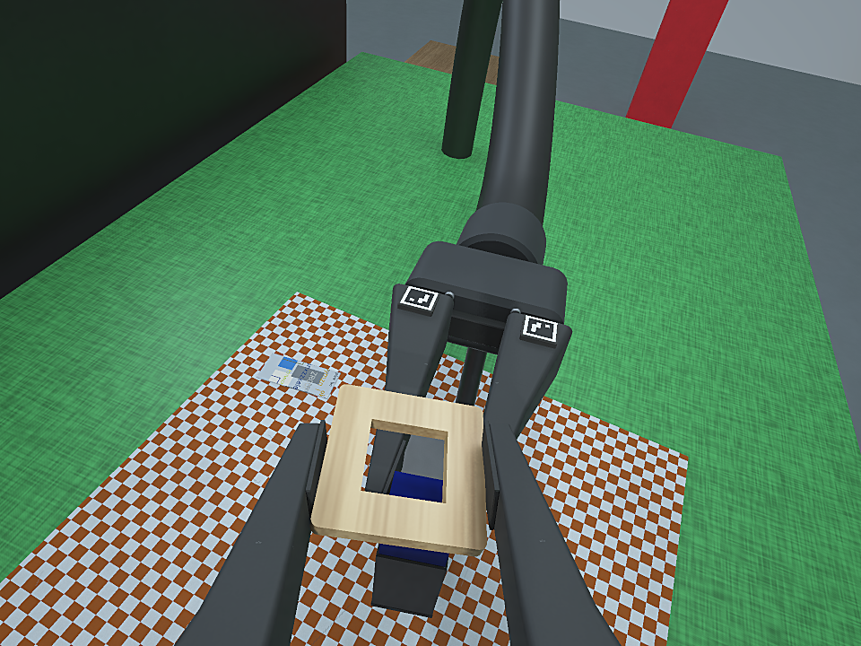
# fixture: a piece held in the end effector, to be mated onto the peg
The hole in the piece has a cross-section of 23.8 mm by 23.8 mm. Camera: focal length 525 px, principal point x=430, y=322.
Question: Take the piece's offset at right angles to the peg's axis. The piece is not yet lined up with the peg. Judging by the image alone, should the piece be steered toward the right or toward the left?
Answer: Toward the right

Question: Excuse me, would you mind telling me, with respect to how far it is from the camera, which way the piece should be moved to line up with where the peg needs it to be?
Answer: Nearer the camera

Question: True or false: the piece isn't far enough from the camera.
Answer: False

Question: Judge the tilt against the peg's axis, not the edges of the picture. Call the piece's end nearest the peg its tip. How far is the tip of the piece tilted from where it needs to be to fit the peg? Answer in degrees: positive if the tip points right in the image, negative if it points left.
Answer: -6°

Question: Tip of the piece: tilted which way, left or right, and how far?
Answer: 6° to the left

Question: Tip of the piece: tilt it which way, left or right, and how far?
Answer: 6° to the right

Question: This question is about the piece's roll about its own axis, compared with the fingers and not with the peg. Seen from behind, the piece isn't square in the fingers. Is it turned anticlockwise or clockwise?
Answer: clockwise

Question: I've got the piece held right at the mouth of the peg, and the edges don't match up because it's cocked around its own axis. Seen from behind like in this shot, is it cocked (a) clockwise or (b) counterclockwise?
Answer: b
